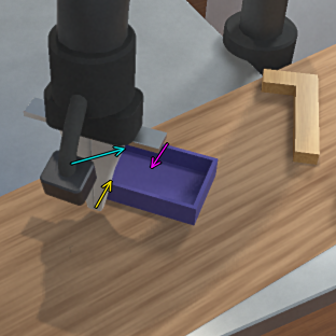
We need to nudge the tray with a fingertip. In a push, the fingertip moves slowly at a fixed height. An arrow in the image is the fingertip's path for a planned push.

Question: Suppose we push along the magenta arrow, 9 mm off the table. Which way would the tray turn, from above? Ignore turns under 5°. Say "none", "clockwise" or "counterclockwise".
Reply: none

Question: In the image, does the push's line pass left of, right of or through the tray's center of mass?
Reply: Through it

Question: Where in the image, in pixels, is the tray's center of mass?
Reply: (147, 177)

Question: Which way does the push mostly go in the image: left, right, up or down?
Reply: down

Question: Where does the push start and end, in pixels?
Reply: From (167, 143) to (151, 167)
